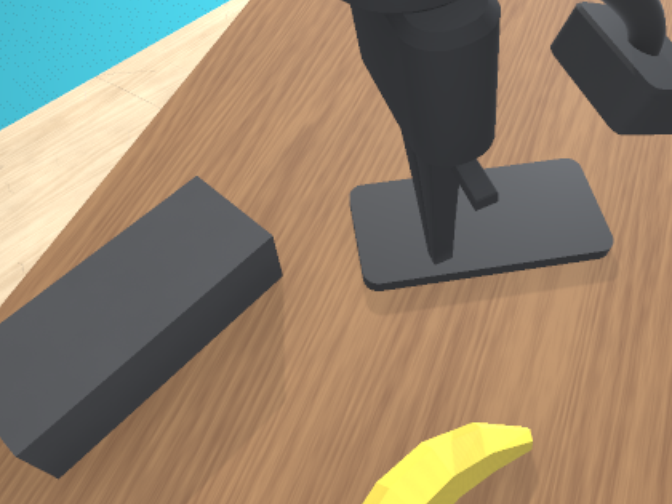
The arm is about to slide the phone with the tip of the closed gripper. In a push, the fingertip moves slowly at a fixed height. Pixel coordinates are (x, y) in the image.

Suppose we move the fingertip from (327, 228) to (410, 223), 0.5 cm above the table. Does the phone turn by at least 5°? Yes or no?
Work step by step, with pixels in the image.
In the image, it goes mostly right.
The center of mass is at (477, 220).
The push's line passes through the center of mass.
Pushing right, through the center of mass, slides it with almost no turn.
Answer: No
